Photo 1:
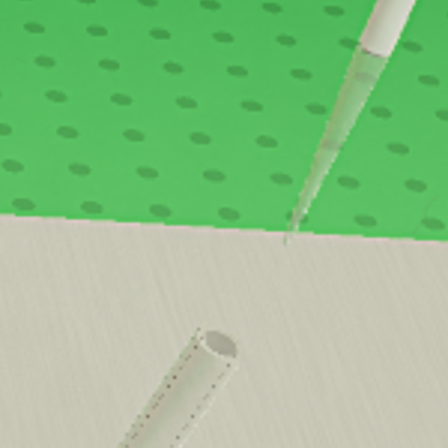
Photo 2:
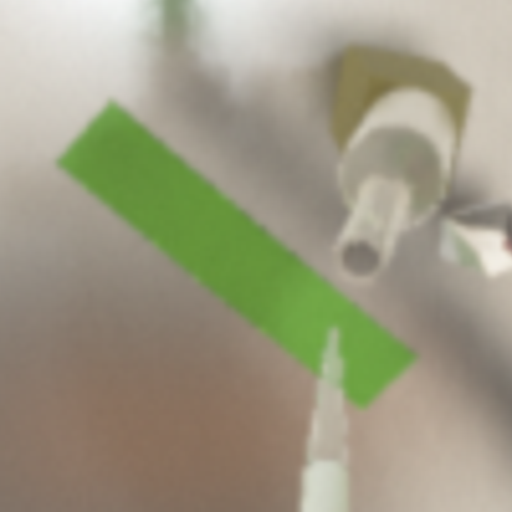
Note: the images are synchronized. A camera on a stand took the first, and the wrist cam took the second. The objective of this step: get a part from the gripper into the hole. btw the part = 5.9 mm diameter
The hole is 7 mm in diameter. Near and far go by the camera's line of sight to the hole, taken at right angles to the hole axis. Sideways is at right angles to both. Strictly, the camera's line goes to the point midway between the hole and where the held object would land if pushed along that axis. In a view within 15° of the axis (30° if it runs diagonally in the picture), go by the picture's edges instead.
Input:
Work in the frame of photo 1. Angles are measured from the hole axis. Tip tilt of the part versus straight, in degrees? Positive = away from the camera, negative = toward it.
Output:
-2°
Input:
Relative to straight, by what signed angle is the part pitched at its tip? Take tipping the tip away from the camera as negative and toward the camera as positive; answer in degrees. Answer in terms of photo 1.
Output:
+2°
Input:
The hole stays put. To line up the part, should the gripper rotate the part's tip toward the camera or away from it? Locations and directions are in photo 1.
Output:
Rotate the tip 2° away from the camera.
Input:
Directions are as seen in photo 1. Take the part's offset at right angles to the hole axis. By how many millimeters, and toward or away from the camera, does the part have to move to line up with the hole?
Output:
5.6 mm toward the camera.
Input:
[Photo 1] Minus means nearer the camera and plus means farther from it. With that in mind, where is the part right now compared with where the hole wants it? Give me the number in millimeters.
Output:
+5.6 mm
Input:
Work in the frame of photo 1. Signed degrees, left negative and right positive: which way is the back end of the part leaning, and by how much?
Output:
-9°
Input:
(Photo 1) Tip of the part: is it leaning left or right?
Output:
Right.
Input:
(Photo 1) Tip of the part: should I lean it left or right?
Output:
Left.
